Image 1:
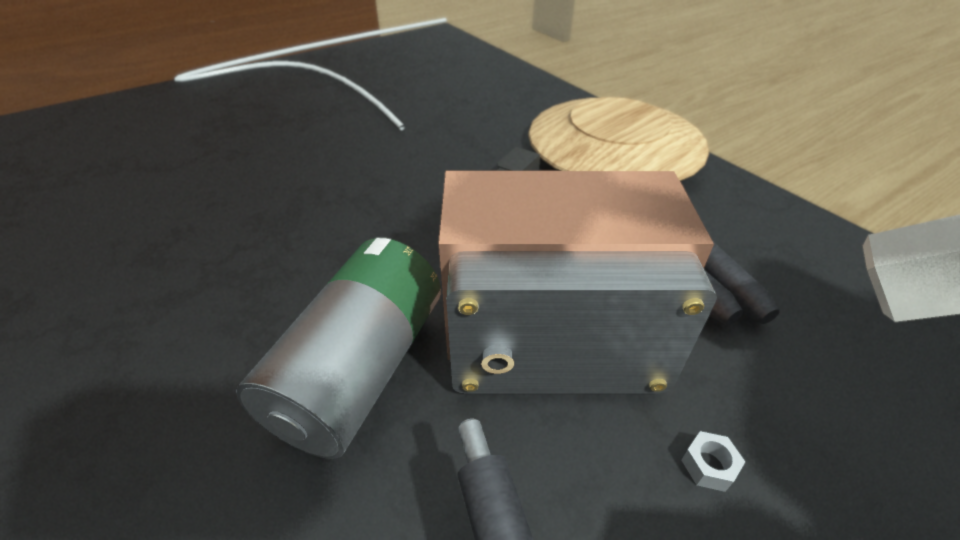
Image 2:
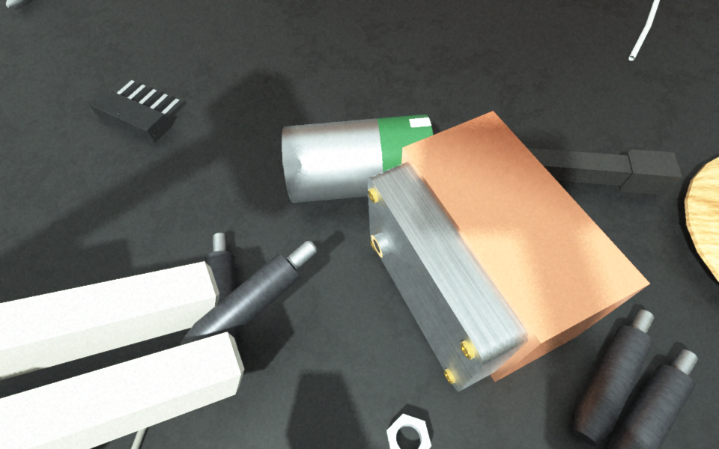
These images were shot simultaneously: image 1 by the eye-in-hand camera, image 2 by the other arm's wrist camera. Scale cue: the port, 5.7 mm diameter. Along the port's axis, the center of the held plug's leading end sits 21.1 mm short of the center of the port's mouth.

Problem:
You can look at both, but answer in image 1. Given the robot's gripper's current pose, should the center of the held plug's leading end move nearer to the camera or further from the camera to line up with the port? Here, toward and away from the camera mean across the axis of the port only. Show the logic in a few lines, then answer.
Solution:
Image 1: tip at (468, 422), port at (497, 363)
Image 2: tip at (313, 245), port at (376, 246)
Let g be the gap along the axis, d the offset away from image 1's camera, and s the offset to the right in image 1
s ≈ -7.8 mm
In image 1 it looks 13.6 mm out along the axis: 0.81 g + 0.58 d + 0.02 s = 13.6
In image 2 it looks 20.3 mm out along the axis: 0.98 g + 0.18 d - 0.09 s = 20.3
Solving: g = 21.0 mm, d = -5.7 mm
Answer: further
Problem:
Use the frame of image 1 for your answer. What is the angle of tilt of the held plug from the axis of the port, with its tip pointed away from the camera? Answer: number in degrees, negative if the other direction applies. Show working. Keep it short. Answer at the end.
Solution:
If it were straight, the held plug would be seen about 61° from end-on
It's seen about 65° from end-on
Its tail end leans 65 - 61 = 4° further from the camera, so its tip points nearer to the camera
Answer: -4
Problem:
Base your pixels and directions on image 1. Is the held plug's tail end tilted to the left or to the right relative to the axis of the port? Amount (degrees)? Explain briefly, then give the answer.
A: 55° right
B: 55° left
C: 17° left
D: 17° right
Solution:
Tip at (468, 422)
20 mm back along its center line: (494, 508)
If it were straight, that would be at (466, 510)
The difference has a component of 27.9 px to the right
At about 4.75 px/mm, that's 27.9 / 4.75 = 5.9 mm
Its tail end leans asin(5.9 / 20) = 17° that way, so its tip points to the left
Answer: D
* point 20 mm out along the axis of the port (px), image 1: (500, 430)
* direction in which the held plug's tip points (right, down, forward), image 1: [-0.29, -0.70, 0.65]
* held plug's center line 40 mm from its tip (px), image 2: (220, 323)
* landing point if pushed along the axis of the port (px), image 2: (366, 221)
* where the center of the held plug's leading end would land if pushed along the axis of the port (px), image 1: (469, 351)
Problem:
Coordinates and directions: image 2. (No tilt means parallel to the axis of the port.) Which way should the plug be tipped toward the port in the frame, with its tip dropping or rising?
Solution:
dropping
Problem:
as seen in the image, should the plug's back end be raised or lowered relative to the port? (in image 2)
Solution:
it should be raised.
